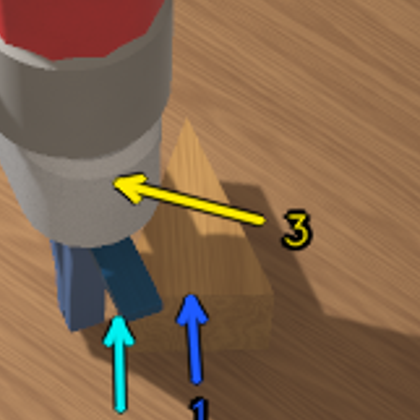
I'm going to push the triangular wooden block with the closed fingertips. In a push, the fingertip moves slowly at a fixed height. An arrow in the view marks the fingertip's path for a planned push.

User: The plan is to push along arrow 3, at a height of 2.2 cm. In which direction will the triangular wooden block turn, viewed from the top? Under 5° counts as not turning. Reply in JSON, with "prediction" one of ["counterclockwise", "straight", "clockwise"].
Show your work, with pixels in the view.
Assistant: The push goes from [260, 220] to [119, 183].
In the view, it goes mostly left.
The center of mass is at [191, 262].
The push's line passes above the center of mass.
Pushing left, above the center of mass, turns it counterclockwise.
Answer: {"prediction": "counterclockwise"}
